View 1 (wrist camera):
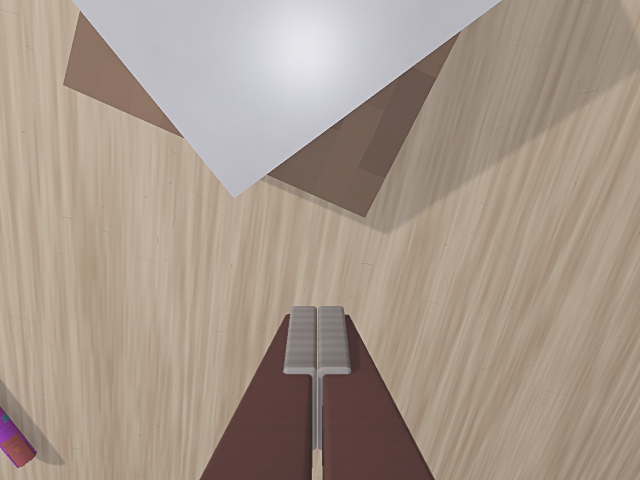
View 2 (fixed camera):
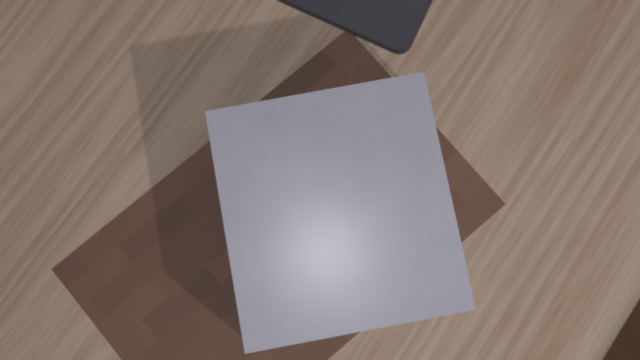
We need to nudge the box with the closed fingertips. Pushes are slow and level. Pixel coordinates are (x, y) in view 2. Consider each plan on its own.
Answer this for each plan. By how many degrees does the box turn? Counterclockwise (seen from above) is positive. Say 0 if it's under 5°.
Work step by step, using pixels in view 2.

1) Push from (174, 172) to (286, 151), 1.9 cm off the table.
Center of mass: (336, 212)
Looking along the push, its line passes 5.7 cm left of the center of mass.
Pushing on the left turns it clockwise.
Answer: -21

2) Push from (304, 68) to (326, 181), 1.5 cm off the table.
Center of mass: (336, 212)
Looking along the push, its line passes 0.3 cm right of the center of mass.
That leaves almost no lever to turn it.
Answer: 0
